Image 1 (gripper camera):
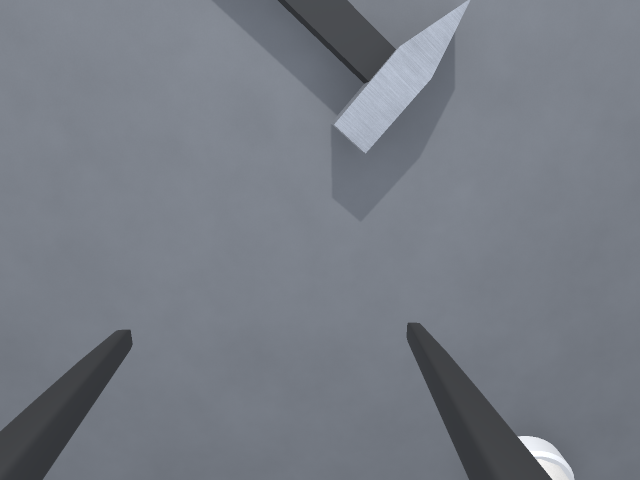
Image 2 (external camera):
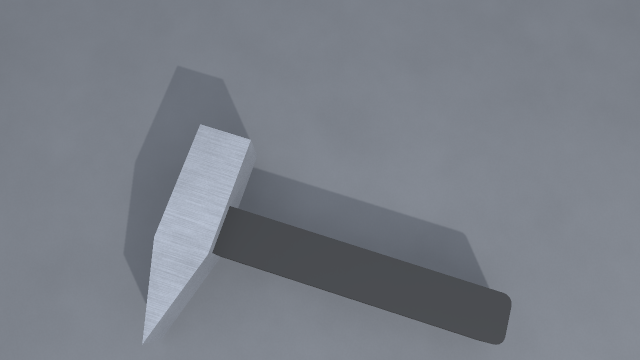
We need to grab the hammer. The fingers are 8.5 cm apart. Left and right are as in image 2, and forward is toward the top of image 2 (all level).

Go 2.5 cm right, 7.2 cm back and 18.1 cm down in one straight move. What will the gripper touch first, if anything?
The hammer
